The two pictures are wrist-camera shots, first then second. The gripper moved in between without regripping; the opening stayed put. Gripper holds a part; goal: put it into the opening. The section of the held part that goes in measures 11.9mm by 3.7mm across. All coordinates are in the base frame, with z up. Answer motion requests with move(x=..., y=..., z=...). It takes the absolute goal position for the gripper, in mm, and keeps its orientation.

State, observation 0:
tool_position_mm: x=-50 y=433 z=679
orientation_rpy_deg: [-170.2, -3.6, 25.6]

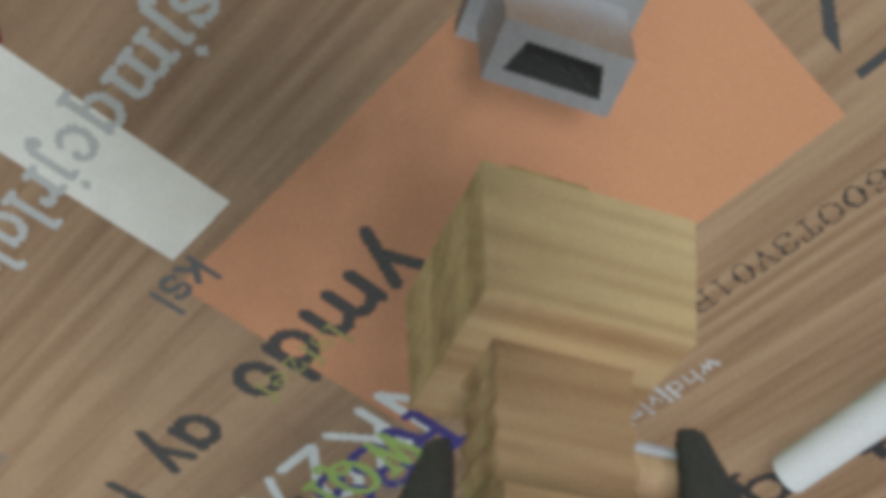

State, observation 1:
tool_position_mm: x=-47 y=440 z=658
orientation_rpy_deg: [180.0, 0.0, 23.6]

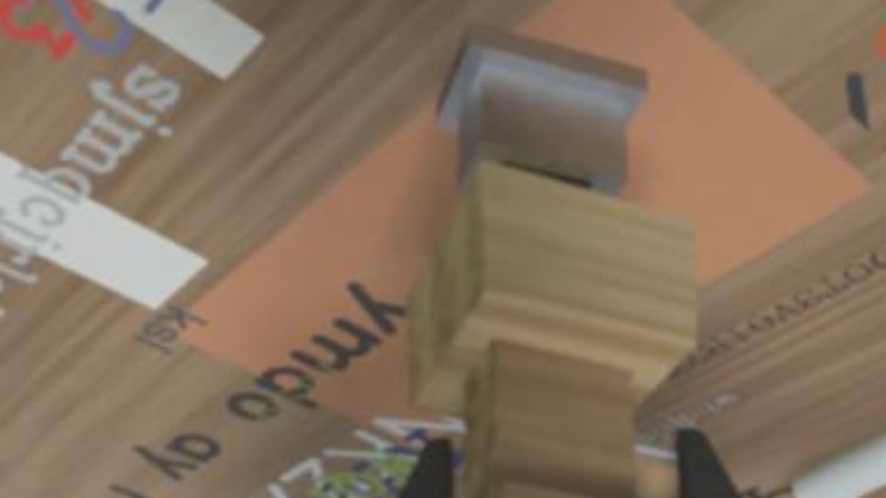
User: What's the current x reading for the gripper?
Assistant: -47
